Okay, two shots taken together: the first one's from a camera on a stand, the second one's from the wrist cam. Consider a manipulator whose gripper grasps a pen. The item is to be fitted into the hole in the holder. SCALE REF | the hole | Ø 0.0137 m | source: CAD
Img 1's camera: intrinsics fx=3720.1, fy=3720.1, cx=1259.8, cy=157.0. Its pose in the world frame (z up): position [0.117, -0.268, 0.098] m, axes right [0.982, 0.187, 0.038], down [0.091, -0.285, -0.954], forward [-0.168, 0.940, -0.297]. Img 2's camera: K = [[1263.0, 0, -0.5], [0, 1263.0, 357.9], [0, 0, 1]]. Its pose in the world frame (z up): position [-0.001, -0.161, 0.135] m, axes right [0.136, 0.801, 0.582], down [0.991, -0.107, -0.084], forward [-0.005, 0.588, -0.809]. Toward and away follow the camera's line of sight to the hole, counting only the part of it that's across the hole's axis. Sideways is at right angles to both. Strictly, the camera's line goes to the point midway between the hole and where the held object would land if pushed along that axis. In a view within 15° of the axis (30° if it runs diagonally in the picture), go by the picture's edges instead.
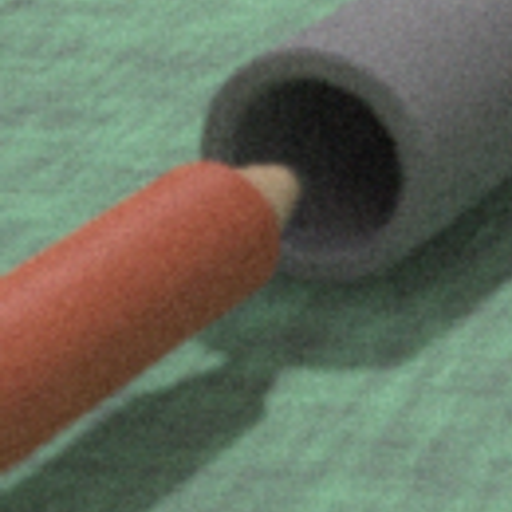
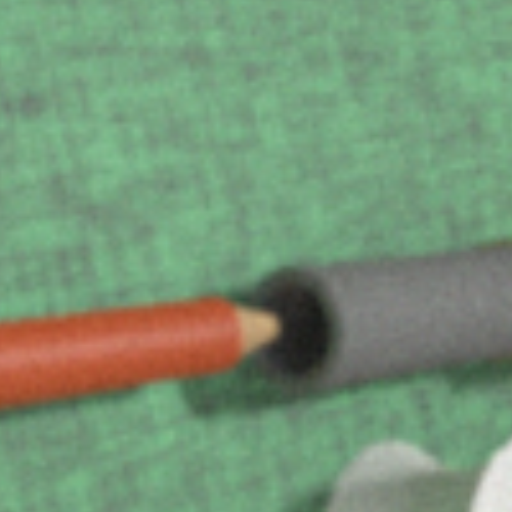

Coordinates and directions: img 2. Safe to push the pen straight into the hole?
Yes. It's lined up and straight, so slide it straight in.
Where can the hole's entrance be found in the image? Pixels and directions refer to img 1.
[312, 169]
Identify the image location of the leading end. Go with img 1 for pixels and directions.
[300, 172]
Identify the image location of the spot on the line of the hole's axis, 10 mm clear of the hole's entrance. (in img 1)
[254, 208]
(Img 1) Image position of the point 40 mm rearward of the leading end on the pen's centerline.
[38, 349]
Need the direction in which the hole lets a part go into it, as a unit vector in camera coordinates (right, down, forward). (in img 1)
[0.19, -0.29, 0.94]
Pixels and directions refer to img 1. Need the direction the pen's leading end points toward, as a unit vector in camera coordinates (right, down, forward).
[0.19, -0.29, 0.94]
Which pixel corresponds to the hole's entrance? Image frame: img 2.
[289, 330]
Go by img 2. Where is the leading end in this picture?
[286, 324]
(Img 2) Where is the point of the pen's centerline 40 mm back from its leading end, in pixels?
[76, 353]
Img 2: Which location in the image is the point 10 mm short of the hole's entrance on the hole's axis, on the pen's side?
[242, 337]
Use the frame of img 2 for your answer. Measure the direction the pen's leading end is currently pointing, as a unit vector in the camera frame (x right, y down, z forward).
[0.80, -0.11, 0.59]
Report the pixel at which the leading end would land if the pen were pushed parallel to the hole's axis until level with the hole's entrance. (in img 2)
[287, 324]
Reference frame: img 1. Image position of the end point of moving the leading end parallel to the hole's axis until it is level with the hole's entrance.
[301, 171]
